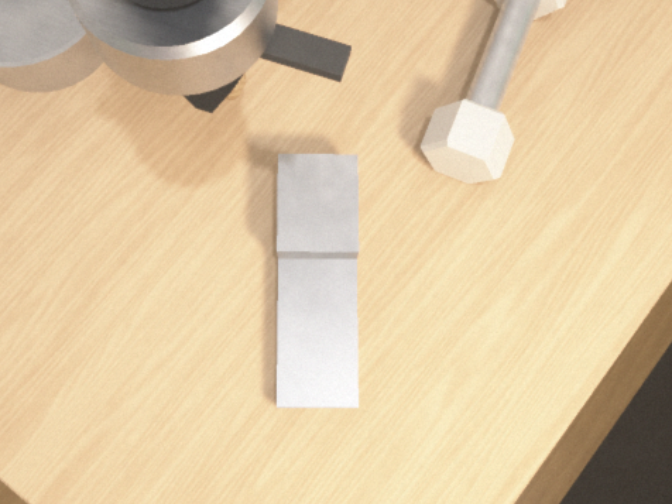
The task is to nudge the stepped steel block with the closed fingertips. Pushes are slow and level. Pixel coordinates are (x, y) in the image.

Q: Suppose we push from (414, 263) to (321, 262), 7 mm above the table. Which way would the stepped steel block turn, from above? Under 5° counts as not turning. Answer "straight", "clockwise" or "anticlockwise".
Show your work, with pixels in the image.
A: In the image, it goes mostly left.
The center of mass is at (317, 260).
The push's line passes through the center of mass.
Pushing left, through the center of mass, slides it with almost no turn.
Answer: straight
